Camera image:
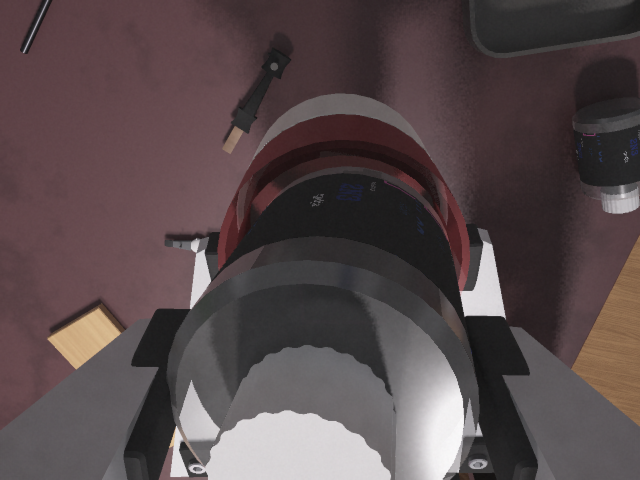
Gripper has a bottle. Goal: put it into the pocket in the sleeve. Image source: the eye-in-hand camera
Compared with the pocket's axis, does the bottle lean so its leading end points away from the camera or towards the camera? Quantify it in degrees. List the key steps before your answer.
If it were straight, the bottle would be seen about 26° from end-on
It's seen about 24° from end-on
Its back end leans 26 - 24 = 2° towards the camera, so its leading end points away from the camera
Answer: 2 degrees away

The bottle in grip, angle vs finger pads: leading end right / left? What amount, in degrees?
7 degrees right

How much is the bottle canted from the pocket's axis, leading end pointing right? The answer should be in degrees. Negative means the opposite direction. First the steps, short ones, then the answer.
Leading end at (350, 260)
50 mm back along its center line: (312, 424)
If it were straight, that would be at (360, 440)
The difference has a component of 46.8 px left
At about 8.34 px/mm, that's 46.8 / 8.34 = 5.6 mm
Its back end leans asin(5.6 / 50) = 6° that way, so its leading end points right
Answer: 6

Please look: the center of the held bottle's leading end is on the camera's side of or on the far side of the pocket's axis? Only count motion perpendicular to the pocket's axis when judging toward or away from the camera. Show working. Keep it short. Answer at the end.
Leading end at (350, 260), pocket at (343, 263)
Gap along the axis ≈ 2.5 mm
Pushed straight in, it lands at (349, 255)
Its miss has a component of 8.4 px towards the camera
Scale that way ≈ 4.4 px/mm
Offset = 8.4 / 4.4 = 1.9 mm
Answer: Camera's side
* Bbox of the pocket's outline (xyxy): [234, 158, 451, 353]
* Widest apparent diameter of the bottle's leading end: 177 px
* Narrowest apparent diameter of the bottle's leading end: 161 px
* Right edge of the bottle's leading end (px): (440, 260)
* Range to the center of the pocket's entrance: 11.8 cm
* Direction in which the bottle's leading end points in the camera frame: [0.14, -0.36, 0.92]
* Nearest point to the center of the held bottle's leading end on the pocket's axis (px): (343, 269)
